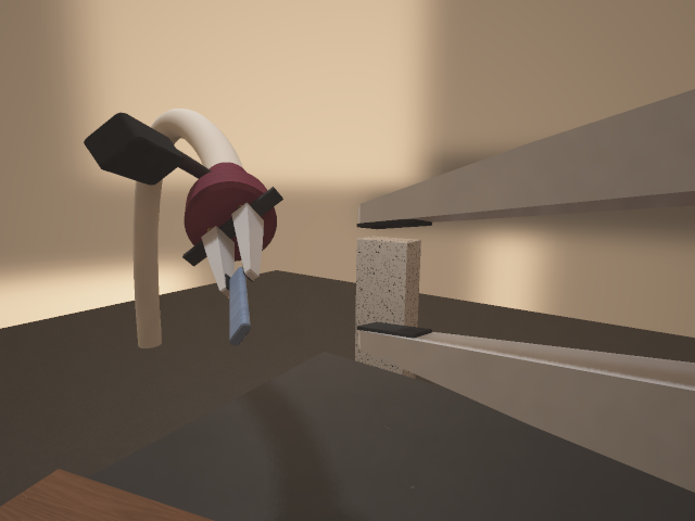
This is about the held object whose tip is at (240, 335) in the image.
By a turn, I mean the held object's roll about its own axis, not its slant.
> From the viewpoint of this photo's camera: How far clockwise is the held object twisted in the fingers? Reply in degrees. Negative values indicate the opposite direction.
-16

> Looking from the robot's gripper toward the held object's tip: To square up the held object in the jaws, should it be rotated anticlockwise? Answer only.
yes

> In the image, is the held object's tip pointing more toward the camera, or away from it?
toward
